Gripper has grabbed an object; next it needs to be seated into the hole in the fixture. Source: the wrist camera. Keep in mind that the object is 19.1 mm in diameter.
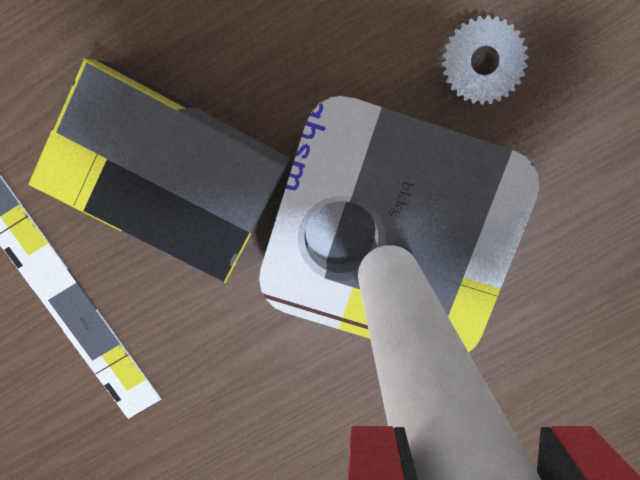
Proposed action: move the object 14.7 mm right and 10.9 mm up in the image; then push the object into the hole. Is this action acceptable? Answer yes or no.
No. That move goes the wrong way. Move the object 14.7 mm left and 10.9 mm up in the image. Then push it straight in.
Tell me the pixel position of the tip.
(388, 275)
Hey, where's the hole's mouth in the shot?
(341, 239)
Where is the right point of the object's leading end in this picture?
(419, 275)
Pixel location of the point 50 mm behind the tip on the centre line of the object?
(411, 334)
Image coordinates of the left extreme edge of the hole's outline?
(304, 238)
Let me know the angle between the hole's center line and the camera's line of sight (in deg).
13°
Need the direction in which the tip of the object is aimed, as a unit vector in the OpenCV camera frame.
[0.00, -0.23, 0.97]
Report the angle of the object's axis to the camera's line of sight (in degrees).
17°
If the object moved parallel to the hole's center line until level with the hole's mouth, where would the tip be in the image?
(388, 273)
